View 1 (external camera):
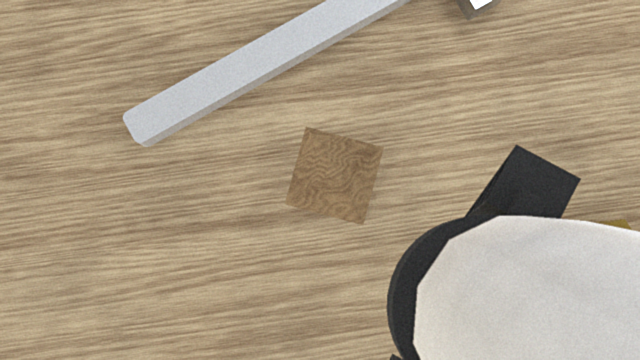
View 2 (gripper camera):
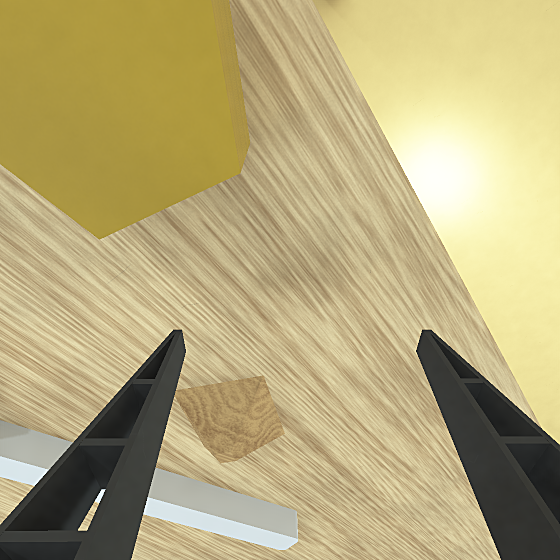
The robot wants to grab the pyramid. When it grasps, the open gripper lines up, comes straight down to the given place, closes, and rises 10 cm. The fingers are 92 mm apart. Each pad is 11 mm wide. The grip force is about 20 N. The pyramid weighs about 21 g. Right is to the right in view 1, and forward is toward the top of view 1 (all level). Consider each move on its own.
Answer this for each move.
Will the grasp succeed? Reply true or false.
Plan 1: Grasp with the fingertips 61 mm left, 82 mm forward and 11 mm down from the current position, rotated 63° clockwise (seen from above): false
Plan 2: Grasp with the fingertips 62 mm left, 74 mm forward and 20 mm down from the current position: false
